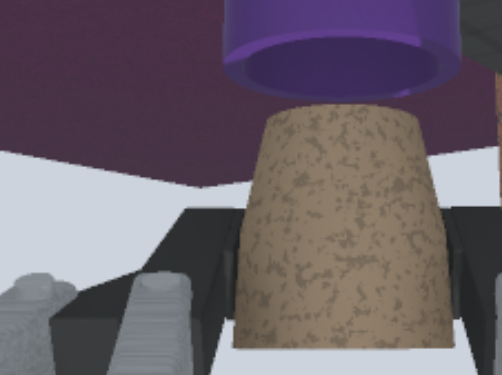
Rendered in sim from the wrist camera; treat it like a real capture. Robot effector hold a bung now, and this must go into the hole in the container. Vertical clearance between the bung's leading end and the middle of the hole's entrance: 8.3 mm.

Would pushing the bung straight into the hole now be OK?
Yes. It's lined up and straight, so push it straight in.
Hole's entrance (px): (341, 70)
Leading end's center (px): (342, 123)
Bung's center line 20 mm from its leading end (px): (342, 258)
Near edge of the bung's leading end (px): (342, 104)
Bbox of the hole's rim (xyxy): [242, 36, 441, 97]
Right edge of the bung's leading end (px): (417, 123)
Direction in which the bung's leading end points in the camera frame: [0.00, -0.98, 0.19]
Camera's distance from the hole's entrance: 13.1 cm
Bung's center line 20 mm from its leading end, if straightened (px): (342, 258)
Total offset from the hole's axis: 0.0 mm
